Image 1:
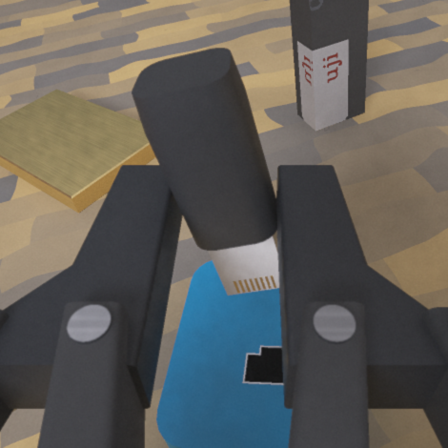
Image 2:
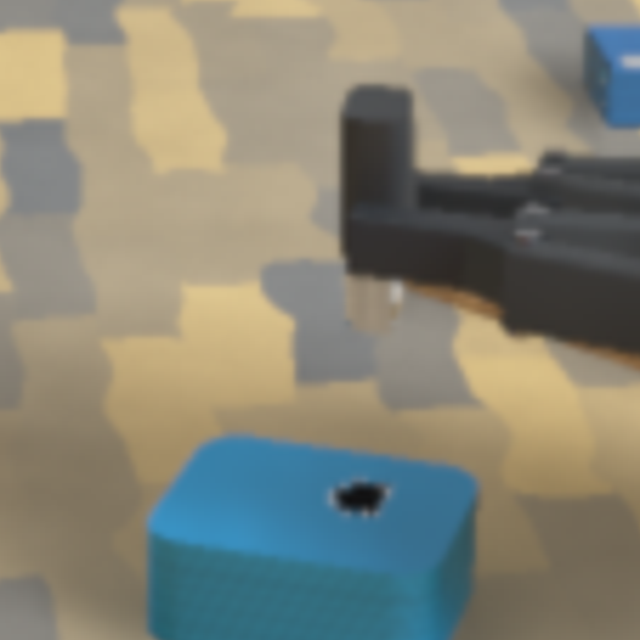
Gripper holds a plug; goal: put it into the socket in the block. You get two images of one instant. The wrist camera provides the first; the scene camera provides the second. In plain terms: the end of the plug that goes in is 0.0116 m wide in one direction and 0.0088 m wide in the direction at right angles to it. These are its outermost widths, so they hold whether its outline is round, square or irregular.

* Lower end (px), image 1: (257, 278)
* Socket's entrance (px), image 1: (270, 368)
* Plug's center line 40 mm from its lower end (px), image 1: (191, 96)
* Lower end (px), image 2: (378, 317)
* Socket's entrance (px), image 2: (364, 498)
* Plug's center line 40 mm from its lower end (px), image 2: (377, 122)
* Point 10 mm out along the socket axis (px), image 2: (365, 450)
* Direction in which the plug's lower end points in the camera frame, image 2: [-0.01, 0.87, 0.48]
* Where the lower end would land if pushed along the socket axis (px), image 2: (371, 496)
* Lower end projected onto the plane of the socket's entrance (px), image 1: (275, 373)
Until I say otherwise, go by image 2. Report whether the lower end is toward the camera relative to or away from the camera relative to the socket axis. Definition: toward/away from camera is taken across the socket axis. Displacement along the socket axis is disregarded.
Away
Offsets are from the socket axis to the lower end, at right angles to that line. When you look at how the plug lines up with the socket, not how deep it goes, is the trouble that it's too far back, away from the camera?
Yes
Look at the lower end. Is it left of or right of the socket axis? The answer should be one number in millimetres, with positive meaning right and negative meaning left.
+1
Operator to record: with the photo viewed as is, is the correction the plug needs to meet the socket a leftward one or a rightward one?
Leftward
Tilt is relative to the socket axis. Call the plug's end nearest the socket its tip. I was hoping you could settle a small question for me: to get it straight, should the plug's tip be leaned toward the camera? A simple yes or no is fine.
Yes
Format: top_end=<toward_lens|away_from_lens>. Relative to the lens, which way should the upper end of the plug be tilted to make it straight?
top_end=away_from_lens
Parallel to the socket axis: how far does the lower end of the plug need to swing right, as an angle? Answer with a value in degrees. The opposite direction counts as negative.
-2
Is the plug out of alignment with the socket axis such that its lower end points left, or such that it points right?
Right
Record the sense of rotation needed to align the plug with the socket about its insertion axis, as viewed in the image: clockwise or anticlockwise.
clockwise
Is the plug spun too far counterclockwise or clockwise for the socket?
Counterclockwise
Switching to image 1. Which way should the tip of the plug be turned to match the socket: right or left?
Left
